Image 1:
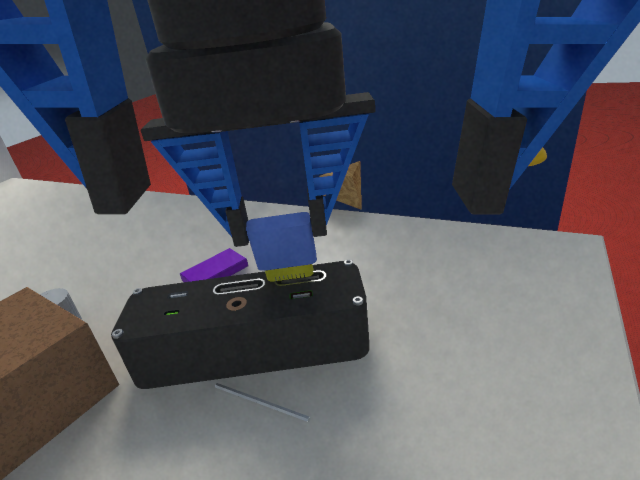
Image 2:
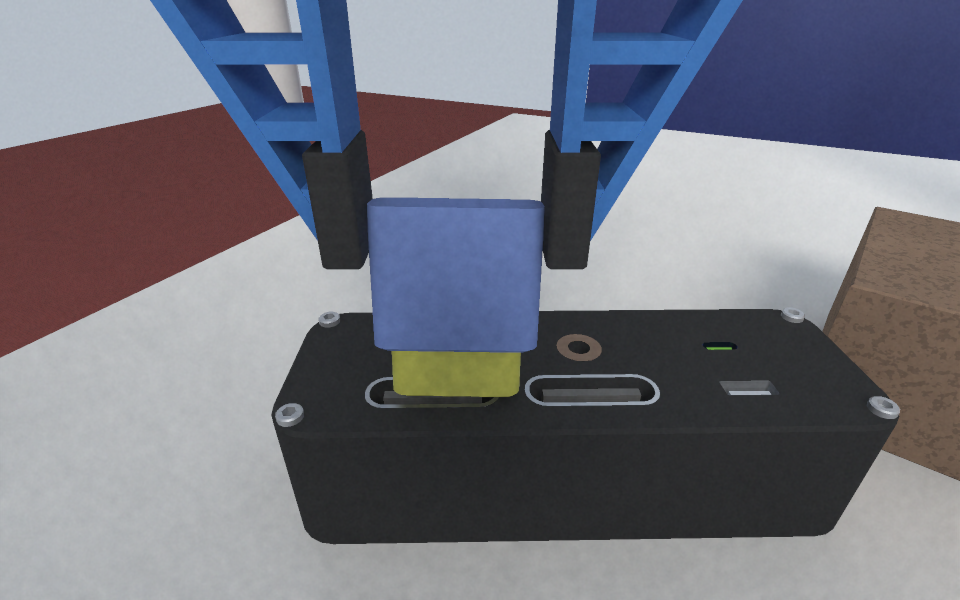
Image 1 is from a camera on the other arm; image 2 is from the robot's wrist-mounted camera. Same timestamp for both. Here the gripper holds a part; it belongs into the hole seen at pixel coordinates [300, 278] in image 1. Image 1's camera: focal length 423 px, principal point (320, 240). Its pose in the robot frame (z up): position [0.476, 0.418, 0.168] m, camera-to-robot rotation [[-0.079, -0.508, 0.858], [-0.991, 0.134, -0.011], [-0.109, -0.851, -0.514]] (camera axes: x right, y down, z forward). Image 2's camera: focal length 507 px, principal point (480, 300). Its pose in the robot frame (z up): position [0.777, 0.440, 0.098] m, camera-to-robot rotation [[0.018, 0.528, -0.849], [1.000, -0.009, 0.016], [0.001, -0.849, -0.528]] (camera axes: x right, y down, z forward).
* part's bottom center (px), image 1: (290, 274)
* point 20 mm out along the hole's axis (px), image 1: (295, 250)
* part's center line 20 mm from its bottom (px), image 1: (284, 251)
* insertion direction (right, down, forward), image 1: [0.11, 0.85, 0.51]
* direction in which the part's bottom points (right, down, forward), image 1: [0.11, 0.73, 0.68]
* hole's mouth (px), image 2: (432, 391)
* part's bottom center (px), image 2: (456, 388)
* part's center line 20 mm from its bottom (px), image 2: (456, 307)
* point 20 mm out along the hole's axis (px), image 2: (428, 321)
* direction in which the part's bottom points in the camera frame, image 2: [-0.02, 0.94, 0.35]
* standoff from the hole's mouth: 2.4 mm
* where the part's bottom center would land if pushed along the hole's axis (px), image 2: (456, 395)
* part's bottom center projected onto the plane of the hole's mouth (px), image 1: (290, 277)

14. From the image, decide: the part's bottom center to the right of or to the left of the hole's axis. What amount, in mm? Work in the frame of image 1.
5.5 mm left

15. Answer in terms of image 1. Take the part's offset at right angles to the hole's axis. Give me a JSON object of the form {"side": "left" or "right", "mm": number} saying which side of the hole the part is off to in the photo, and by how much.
{"side": "left", "mm": 5.5}

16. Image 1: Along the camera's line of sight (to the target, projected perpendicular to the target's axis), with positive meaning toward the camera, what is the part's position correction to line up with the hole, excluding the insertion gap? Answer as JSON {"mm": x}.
{"mm": 2.0}

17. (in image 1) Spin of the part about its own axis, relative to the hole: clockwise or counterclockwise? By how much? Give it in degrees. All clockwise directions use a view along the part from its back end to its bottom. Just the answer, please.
1.0° clockwise

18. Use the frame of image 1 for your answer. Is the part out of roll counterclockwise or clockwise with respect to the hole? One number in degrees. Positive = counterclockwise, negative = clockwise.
-1.0

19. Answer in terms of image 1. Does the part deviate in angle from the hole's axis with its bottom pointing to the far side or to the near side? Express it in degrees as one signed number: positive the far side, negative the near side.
11.5

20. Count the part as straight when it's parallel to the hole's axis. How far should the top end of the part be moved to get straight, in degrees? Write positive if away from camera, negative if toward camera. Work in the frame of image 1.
+11.5°

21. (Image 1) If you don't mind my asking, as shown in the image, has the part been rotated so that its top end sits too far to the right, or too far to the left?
Its top end sits 1.9° too far to the left.

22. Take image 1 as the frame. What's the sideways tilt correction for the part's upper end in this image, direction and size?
Right, 1.9°
